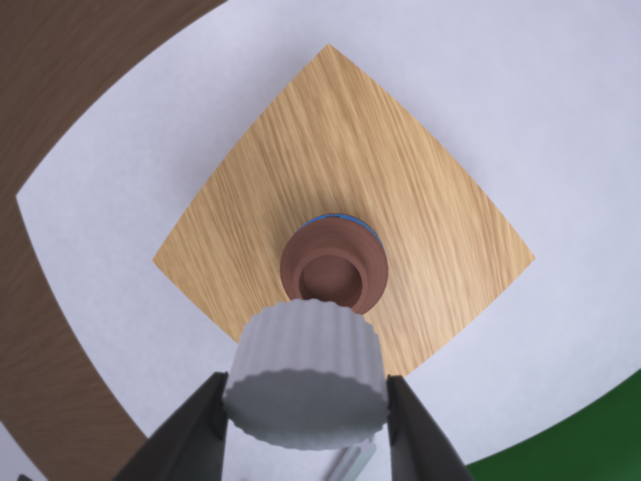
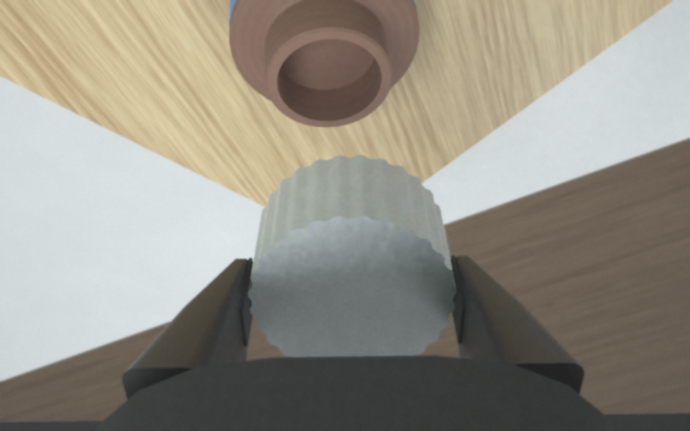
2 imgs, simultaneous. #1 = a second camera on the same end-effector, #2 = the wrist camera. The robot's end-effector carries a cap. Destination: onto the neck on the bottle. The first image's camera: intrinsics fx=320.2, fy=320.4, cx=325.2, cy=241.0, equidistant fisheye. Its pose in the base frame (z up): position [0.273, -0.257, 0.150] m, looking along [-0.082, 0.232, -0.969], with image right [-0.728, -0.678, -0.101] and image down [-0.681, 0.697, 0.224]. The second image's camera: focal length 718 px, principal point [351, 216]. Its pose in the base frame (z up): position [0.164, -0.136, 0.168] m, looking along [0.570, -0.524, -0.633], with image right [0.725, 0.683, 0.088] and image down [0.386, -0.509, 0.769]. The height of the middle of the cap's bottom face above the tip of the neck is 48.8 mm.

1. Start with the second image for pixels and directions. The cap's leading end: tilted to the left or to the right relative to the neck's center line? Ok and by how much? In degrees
Right, 3°
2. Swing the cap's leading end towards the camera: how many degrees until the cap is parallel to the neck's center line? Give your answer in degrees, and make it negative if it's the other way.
16
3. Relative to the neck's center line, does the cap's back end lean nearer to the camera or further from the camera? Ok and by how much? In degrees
Nearer, 16°
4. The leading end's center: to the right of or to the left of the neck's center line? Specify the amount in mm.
Right, 1 mm
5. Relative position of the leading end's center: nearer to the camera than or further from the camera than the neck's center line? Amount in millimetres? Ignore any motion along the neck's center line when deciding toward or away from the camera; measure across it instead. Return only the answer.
Nearer, 1 mm
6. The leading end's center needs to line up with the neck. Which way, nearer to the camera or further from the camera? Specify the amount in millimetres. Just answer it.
Further, 1 mm
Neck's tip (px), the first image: [330, 285]
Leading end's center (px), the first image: [309, 352]
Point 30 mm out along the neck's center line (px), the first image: [321, 319]
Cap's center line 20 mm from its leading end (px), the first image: [305, 417]
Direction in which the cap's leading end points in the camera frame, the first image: [0.02, -0.48, 0.88]
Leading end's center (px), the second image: [351, 234]
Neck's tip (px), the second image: [329, 82]
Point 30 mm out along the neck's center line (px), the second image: [338, 170]
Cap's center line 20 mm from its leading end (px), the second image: [352, 299]
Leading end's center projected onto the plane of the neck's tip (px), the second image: [334, 79]
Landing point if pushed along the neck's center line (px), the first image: [327, 287]
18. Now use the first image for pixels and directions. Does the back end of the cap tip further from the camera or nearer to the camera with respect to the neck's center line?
Further
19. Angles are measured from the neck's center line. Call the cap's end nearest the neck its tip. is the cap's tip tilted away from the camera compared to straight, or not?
no
